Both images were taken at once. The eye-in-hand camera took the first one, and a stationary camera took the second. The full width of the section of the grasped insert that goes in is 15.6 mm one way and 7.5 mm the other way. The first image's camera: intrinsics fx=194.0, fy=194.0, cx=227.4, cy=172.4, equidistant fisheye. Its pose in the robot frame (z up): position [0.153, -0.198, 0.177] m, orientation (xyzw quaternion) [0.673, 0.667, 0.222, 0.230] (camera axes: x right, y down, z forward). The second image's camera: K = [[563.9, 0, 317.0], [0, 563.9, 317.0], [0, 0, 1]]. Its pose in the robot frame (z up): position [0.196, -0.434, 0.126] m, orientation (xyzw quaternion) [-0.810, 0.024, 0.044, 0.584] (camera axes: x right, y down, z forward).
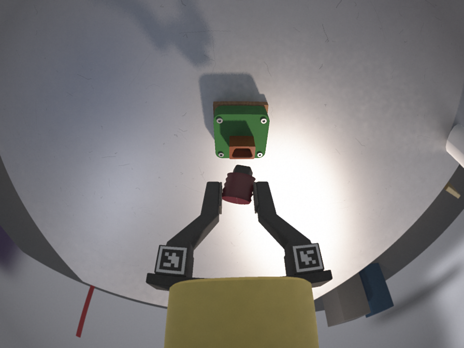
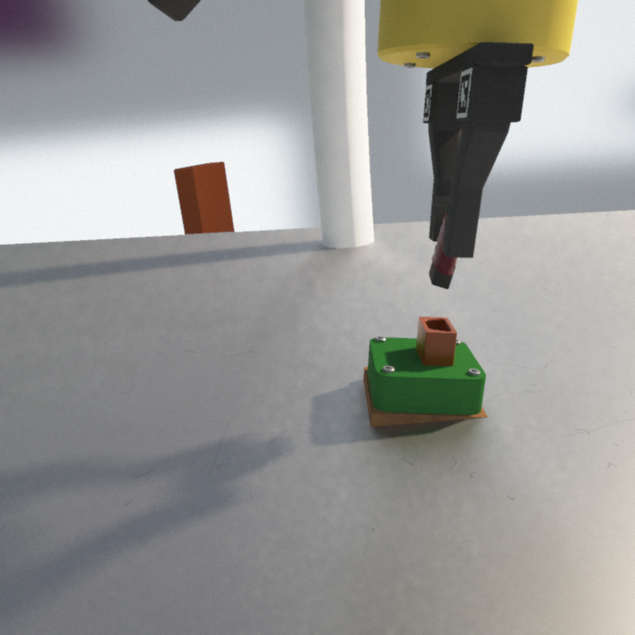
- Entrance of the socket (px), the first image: [242, 153]
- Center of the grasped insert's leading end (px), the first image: [243, 168]
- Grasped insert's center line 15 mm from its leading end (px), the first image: [239, 184]
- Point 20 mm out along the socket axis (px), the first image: [243, 169]
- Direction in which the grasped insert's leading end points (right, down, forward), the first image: [0.23, -0.77, 0.60]
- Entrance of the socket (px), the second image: [437, 324]
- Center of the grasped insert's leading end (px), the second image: [437, 280]
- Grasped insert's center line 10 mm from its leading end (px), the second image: [443, 260]
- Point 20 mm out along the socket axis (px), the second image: [441, 282]
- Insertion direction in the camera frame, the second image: [-0.03, 0.95, 0.32]
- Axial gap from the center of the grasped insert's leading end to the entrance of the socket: 20.9 mm
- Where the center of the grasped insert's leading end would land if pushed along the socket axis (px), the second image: [433, 324]
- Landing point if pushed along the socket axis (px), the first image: [242, 151]

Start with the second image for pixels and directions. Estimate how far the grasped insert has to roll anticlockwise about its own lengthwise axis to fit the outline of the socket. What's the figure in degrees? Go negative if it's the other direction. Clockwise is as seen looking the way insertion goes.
0

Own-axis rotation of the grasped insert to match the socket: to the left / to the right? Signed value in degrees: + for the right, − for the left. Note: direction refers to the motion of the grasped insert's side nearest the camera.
0

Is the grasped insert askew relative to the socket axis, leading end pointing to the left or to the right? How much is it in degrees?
10 deg left

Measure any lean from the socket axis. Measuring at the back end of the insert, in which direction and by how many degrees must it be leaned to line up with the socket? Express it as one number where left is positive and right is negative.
+10°

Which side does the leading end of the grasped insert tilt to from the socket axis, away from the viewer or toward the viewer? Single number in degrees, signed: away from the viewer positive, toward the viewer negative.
11

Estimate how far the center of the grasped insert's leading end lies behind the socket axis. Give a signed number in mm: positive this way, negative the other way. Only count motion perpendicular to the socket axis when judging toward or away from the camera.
-0.5

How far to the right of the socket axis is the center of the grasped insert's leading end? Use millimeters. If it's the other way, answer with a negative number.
-1.7

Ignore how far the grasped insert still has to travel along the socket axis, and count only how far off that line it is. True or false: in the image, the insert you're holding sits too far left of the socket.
True
